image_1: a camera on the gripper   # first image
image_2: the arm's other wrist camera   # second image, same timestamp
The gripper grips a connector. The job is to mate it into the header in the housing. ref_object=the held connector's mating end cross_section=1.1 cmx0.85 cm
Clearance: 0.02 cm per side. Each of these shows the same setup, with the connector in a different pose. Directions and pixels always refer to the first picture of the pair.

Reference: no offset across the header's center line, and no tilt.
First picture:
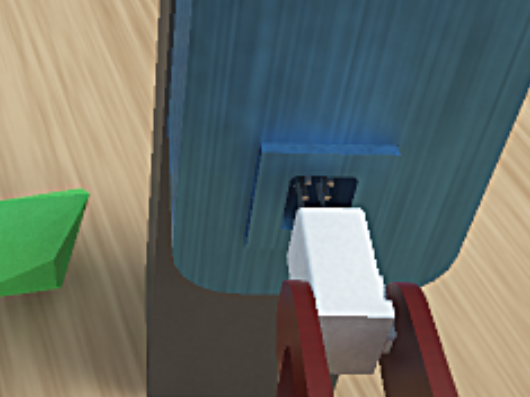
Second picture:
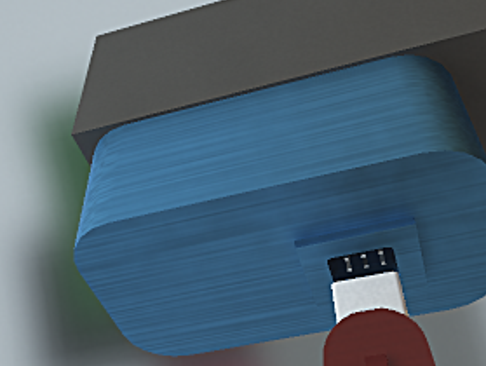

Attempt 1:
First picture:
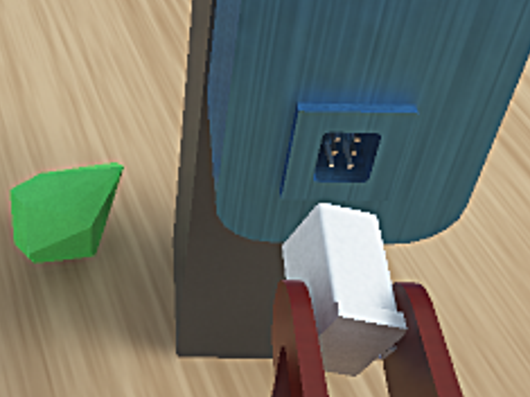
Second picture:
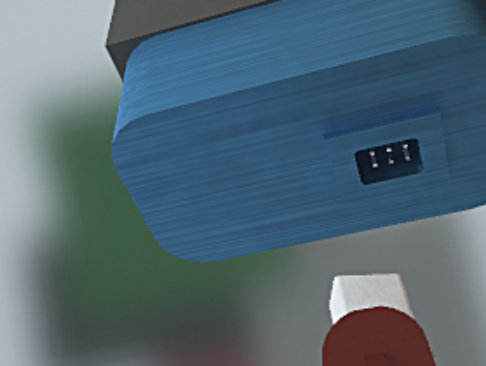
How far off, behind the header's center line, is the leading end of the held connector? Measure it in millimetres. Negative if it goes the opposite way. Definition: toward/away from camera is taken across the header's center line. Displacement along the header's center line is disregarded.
-11.1
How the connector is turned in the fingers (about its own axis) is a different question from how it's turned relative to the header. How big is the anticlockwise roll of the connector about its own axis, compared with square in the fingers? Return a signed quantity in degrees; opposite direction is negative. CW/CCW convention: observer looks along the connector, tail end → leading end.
-18
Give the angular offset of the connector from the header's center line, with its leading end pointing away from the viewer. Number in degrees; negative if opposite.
-3
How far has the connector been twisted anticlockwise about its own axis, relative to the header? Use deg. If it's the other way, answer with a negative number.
-18
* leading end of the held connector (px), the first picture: [328, 230]
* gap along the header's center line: 21.0 mm

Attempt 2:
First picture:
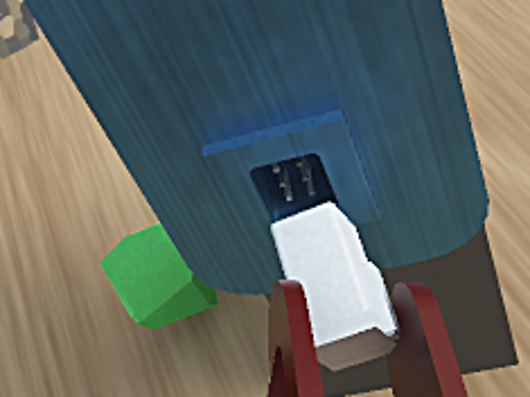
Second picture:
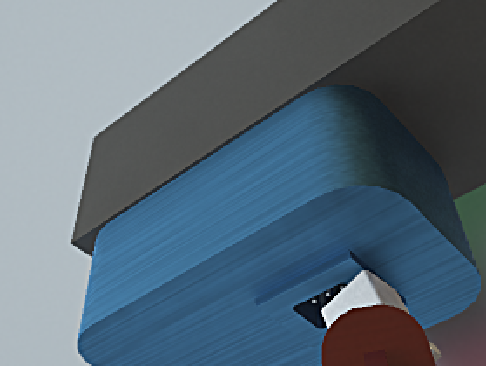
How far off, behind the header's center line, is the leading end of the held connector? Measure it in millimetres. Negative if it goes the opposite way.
+5.6
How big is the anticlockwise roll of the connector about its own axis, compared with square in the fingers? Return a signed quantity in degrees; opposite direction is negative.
+29
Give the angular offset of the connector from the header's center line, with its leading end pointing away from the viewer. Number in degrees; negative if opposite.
-15
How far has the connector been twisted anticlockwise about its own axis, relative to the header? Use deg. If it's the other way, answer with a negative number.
+7
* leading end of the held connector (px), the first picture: [313, 225]
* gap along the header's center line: 1.8 mm

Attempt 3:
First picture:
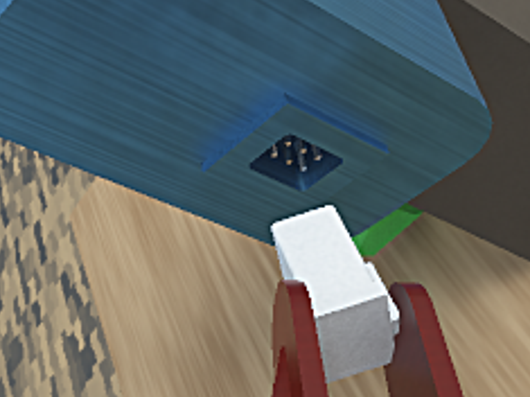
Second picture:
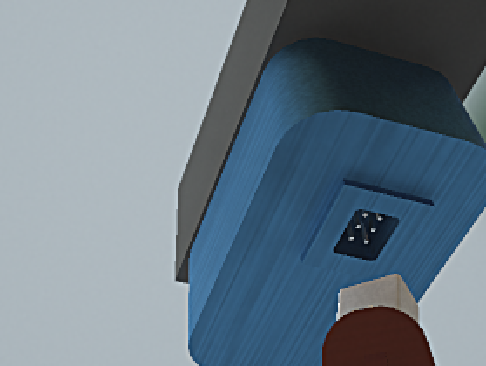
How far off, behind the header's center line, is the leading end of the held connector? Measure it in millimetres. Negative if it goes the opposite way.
-1.2
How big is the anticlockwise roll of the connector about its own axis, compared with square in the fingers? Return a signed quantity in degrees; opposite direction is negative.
+16
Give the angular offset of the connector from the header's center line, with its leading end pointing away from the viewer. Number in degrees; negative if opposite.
+10
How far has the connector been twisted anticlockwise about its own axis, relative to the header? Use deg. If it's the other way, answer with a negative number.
-40
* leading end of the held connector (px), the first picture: [307, 241]
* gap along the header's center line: 13.6 mm

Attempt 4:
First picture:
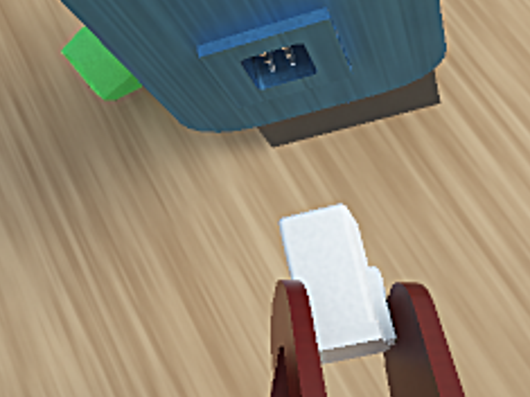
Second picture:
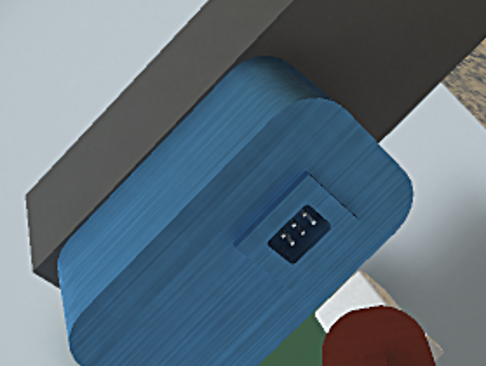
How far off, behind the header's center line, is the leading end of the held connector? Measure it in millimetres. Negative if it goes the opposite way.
+0.1
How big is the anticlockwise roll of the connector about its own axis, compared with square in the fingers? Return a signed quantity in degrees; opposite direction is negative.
+22
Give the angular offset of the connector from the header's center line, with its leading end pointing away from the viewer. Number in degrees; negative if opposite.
0
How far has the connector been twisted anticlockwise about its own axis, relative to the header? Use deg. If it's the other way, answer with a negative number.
0
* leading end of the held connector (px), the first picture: [318, 220]
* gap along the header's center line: 22.1 mm

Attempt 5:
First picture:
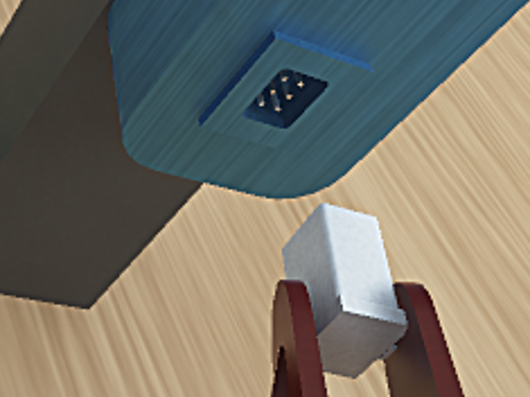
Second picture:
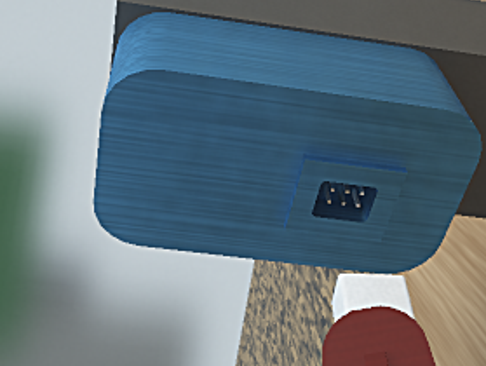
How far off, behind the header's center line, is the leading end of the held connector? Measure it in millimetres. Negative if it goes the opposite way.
-0.1
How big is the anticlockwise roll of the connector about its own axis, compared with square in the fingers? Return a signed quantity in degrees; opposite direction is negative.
-20
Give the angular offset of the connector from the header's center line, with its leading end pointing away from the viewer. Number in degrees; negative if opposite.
+6
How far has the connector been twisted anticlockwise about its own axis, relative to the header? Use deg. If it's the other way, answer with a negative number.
+7
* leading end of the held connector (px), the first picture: [327, 233]
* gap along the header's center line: 23.7 mm
